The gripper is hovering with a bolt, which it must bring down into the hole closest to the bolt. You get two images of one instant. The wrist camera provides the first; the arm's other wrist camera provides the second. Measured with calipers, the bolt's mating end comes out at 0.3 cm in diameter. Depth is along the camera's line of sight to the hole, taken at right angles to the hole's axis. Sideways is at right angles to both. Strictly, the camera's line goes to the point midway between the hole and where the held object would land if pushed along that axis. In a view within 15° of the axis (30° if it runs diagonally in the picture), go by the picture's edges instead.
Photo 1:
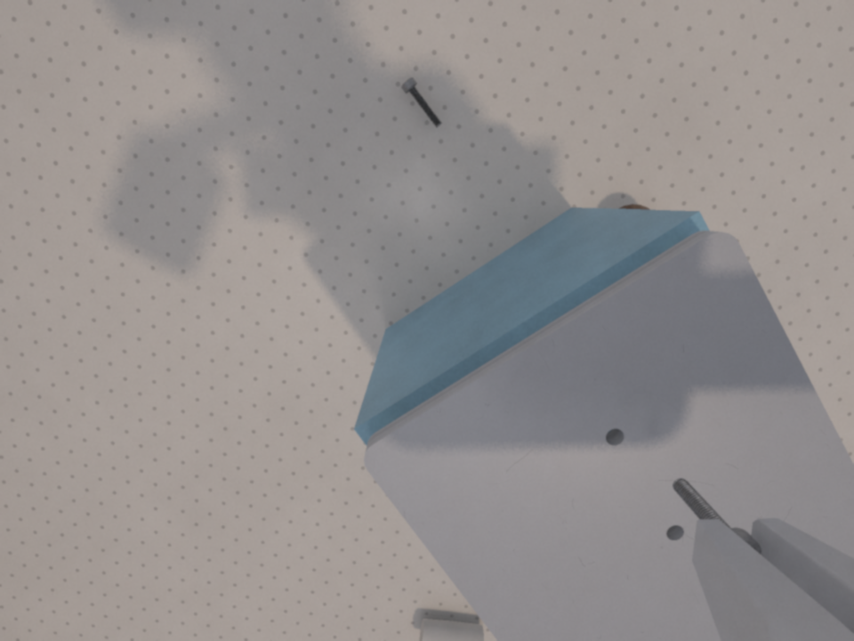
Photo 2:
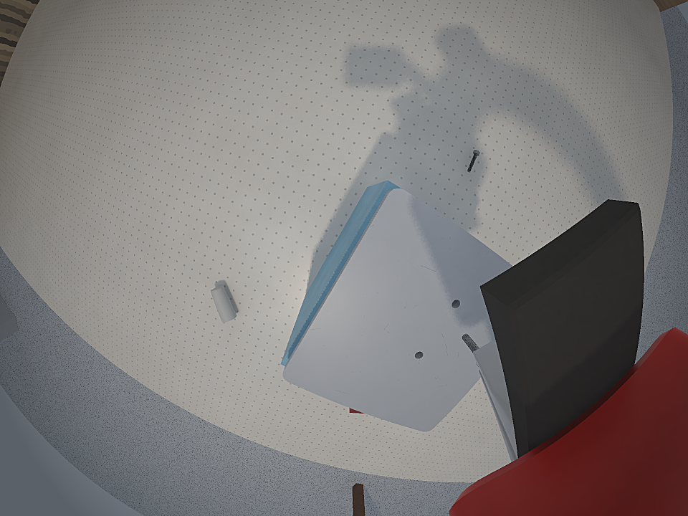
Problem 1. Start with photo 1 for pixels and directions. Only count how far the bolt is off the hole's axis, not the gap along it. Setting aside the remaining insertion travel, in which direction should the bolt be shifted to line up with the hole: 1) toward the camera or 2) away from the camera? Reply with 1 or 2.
1
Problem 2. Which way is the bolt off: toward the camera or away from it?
Away from the camera, 8.0 mm.
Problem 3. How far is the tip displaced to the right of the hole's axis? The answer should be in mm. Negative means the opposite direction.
3.6
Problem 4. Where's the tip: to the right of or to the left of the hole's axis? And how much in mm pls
right, 3.6 mm
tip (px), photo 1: [679, 484]
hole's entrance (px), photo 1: [614, 437]
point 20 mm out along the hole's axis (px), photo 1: [657, 489]
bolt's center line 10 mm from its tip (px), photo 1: [708, 516]
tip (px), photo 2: [465, 336]
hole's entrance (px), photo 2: [456, 304]
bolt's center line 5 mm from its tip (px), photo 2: [470, 343]
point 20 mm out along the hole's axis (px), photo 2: [476, 325]
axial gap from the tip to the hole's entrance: 12.6 mm
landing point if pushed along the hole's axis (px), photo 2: [453, 322]
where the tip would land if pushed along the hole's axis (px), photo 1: [651, 452]
